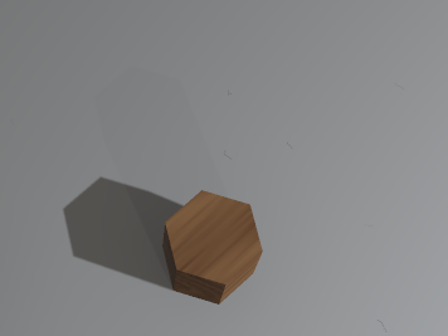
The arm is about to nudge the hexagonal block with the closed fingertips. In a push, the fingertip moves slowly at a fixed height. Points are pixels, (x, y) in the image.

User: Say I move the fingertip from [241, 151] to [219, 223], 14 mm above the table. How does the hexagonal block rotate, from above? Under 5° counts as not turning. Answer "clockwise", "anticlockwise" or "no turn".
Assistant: no turn
